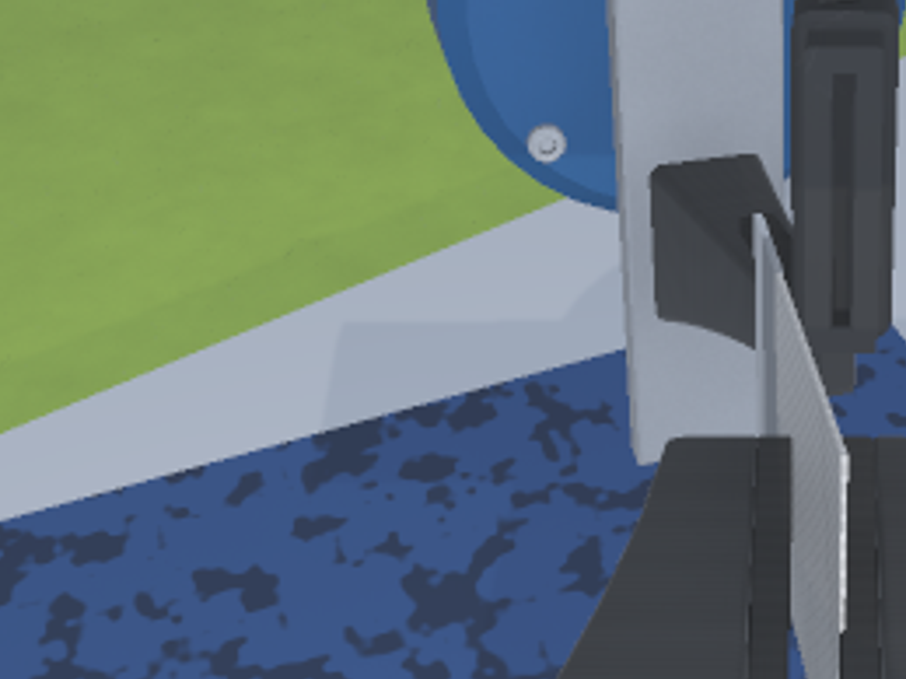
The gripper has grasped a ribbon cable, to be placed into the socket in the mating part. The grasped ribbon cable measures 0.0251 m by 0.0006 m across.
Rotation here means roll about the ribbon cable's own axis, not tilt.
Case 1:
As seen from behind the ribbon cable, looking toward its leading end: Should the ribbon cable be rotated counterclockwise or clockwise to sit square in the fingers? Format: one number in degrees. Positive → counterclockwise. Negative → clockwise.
0
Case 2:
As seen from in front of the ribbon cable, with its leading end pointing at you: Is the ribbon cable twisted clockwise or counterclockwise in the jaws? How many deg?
0°
